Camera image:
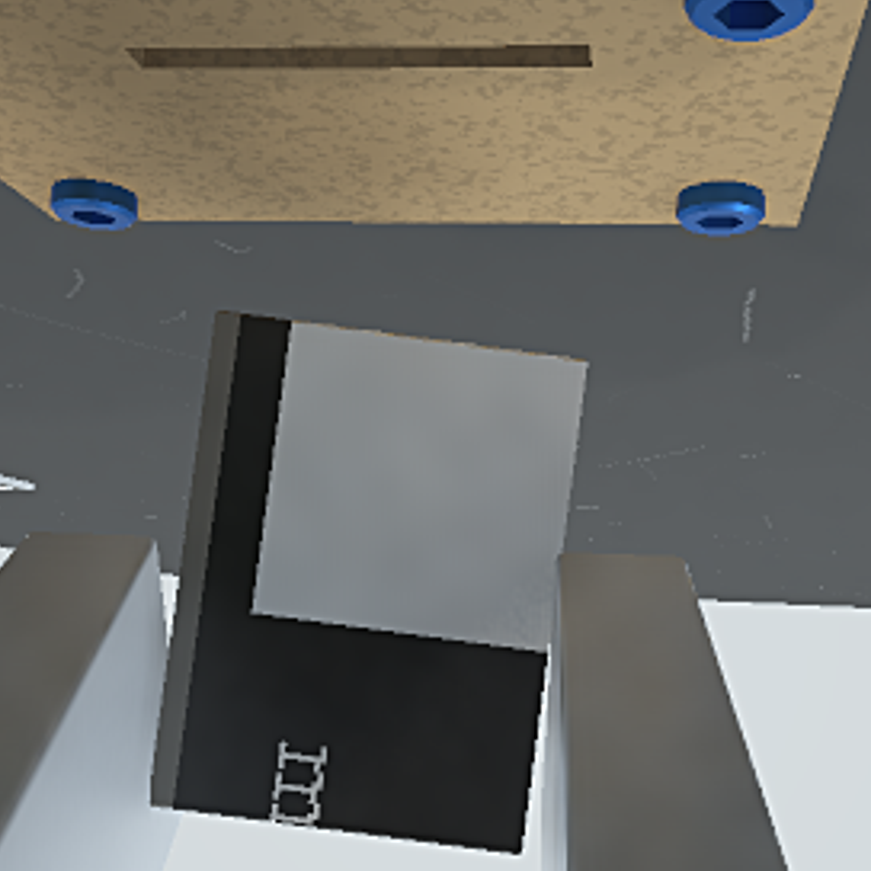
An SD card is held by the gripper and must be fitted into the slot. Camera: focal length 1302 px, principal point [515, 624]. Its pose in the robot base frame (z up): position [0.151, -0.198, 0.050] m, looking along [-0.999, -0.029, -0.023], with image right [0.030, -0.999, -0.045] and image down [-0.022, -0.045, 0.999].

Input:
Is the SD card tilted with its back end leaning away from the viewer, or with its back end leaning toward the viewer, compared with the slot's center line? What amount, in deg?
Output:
away, 1 degree
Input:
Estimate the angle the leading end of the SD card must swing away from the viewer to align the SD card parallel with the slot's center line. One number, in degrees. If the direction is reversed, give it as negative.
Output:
1
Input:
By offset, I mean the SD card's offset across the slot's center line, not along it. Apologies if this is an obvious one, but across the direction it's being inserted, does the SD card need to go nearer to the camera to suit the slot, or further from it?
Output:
nearer
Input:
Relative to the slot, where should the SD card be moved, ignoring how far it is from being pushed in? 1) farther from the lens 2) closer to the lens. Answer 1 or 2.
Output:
2
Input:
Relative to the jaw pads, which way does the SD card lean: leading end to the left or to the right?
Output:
right
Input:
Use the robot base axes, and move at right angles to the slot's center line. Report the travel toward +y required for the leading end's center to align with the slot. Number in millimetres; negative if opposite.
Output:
2
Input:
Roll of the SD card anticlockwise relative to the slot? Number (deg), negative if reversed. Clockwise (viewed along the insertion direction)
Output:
-7
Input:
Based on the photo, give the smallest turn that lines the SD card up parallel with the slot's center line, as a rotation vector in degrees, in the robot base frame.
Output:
[5, 0, 0]
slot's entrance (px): [357, 57]
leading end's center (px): [403, 338]
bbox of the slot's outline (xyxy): [124, 44, 592, 69]
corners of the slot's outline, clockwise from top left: [124, 48], [589, 44], [592, 66], [142, 69]
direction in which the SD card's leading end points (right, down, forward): [0.13, -0.99, 0.02]
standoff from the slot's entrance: 11 mm
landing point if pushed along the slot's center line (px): [410, 176]
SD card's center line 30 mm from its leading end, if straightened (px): [381, 802]
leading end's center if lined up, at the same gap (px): [348, 258]
